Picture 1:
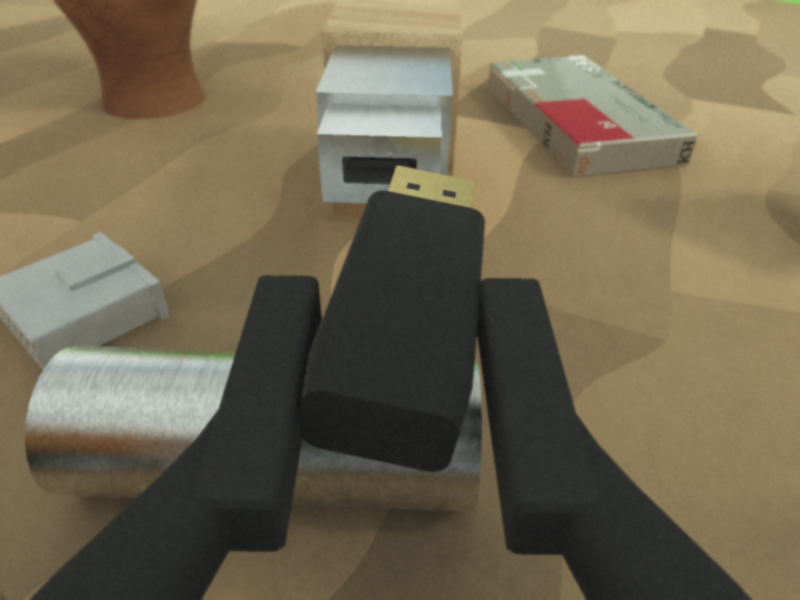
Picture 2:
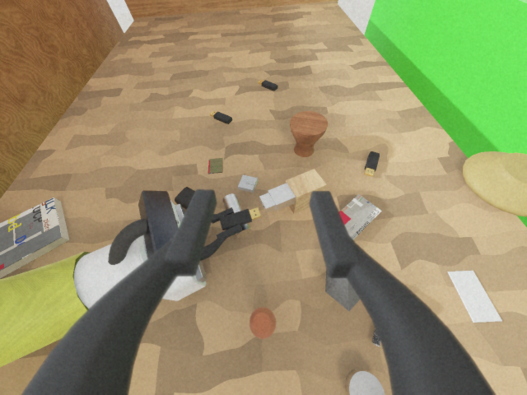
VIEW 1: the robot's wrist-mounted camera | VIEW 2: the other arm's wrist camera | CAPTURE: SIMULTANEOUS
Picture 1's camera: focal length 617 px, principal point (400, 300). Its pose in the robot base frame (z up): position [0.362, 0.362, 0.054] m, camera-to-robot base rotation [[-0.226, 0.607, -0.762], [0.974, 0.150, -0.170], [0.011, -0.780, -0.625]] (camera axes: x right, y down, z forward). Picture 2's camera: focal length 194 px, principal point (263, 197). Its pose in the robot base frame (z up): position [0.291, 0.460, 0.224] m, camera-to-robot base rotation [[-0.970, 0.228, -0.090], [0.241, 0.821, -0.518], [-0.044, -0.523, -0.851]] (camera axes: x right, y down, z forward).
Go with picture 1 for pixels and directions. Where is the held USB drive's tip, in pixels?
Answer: (432, 185)
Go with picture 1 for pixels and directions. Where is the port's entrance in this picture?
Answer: (379, 170)
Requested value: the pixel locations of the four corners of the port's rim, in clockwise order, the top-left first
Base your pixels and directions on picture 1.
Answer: (341, 156), (417, 158), (416, 185), (343, 183)
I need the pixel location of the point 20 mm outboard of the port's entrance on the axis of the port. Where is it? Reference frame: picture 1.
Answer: (370, 235)
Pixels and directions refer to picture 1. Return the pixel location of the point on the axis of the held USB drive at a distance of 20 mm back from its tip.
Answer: (416, 258)
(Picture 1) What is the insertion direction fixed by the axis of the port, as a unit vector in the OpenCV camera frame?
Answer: [0.04, -0.62, 0.78]
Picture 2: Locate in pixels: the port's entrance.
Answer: (262, 204)
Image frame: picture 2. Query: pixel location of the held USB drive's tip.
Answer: (259, 212)
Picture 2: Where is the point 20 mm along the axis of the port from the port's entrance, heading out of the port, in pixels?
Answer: (248, 210)
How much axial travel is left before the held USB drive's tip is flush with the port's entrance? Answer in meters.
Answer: 0.0084 m
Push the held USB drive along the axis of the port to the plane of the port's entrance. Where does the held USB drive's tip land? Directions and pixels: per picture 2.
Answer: (265, 209)
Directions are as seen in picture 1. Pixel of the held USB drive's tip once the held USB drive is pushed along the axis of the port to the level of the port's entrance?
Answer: (432, 160)
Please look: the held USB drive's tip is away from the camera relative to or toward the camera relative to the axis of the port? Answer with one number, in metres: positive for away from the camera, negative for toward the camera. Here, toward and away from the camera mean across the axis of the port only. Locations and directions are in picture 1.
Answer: -0.0025
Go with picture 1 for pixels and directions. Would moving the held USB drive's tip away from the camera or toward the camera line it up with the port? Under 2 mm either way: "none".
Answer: Away
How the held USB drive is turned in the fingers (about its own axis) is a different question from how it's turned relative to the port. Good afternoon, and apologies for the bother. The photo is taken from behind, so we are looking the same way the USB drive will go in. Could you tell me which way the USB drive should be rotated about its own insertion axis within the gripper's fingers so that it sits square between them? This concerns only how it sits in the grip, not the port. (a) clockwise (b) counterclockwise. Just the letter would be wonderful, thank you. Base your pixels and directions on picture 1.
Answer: b
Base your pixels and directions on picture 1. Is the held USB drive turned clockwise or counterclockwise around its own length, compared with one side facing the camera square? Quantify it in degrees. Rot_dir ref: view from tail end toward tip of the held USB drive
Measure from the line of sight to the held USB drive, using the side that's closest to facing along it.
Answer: 1 degree counterclockwise
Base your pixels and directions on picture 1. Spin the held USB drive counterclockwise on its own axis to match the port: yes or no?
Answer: Yes
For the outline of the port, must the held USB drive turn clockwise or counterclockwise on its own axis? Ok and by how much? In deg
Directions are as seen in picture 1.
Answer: 8 degrees counterclockwise
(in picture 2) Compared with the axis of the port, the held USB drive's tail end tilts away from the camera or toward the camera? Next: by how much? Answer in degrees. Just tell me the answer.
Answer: 2 degrees away
